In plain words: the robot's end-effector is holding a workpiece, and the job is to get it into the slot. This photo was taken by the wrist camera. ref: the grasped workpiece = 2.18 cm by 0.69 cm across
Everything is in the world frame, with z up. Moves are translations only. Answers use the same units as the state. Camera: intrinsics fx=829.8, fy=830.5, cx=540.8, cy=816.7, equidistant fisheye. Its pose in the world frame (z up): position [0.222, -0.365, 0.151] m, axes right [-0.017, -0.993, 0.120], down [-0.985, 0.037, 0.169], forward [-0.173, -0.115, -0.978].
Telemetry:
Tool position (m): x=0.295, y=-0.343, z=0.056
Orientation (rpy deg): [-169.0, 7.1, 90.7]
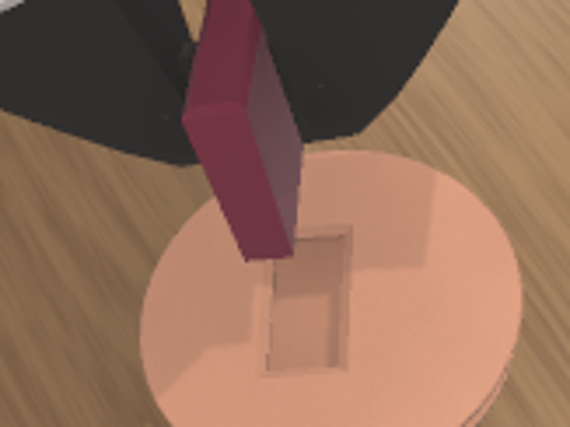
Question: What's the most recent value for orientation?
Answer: [-169.0, 7.1, 90.7]
